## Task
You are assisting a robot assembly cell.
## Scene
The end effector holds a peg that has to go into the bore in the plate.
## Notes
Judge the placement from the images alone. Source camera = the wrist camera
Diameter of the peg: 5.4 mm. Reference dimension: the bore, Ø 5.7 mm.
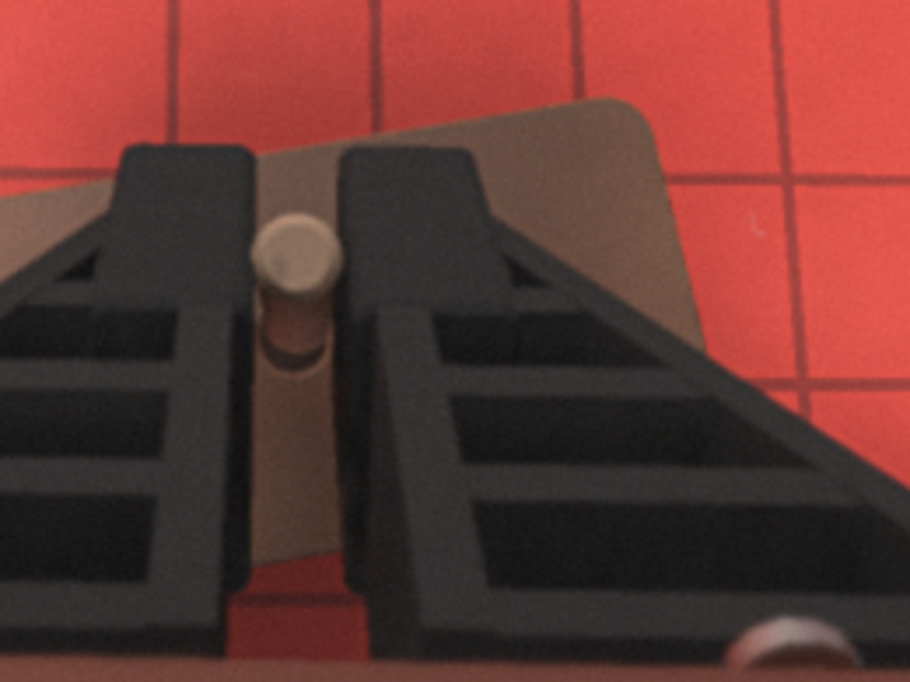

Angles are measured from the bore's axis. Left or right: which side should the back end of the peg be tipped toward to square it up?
Right
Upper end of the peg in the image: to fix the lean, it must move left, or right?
right
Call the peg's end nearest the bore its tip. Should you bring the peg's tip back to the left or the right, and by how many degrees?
The left, 4°
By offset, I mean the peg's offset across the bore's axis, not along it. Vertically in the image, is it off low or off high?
High
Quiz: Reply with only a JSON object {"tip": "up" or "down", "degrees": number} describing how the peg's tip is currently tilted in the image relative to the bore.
{"tip": "up", "degrees": 3}
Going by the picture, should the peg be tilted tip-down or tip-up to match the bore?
tip-down
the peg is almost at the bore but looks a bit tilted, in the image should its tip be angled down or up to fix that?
its tip should be angled down.
